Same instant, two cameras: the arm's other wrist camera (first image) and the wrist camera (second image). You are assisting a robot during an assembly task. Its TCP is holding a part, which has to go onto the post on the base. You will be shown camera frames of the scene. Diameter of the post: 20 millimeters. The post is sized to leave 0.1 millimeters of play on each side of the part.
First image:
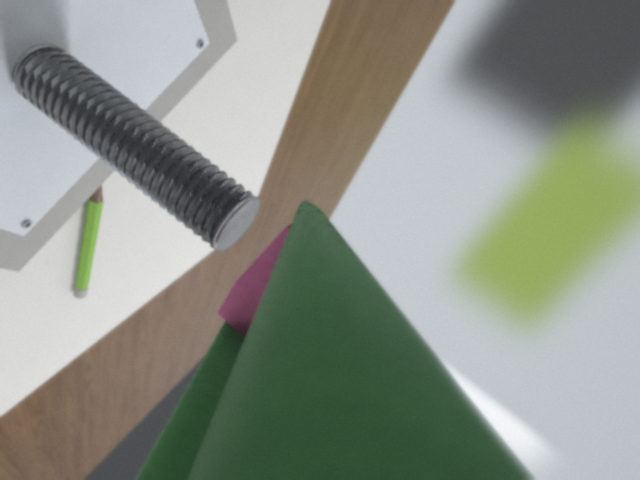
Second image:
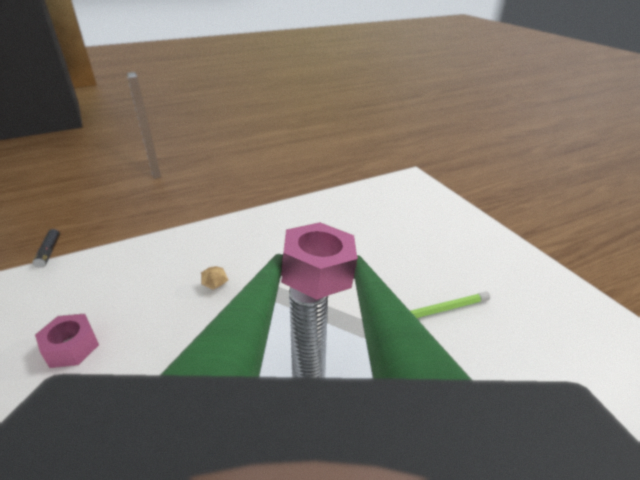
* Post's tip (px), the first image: (239, 225)
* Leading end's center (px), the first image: (262, 261)
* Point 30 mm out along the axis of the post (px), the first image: (322, 289)
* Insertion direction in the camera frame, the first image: [-0.79, -0.60, 0.13]
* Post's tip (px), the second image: (308, 289)
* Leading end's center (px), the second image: (316, 273)
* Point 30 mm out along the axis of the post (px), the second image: (308, 240)
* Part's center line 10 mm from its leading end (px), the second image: (318, 256)
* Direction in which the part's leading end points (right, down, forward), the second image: [-0.10, 0.83, 0.54]
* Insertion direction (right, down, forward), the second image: [-0.01, 0.80, 0.60]
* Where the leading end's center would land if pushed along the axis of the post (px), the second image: (316, 291)
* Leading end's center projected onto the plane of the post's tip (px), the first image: (230, 236)
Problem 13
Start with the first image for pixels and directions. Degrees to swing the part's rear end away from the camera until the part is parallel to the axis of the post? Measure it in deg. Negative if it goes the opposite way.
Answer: -5
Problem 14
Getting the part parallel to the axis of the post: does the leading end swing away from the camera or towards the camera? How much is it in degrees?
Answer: 5° away
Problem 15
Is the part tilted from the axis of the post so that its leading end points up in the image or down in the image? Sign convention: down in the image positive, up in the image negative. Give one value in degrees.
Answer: -3
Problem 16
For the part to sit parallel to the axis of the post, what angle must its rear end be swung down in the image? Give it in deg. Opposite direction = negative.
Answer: -3
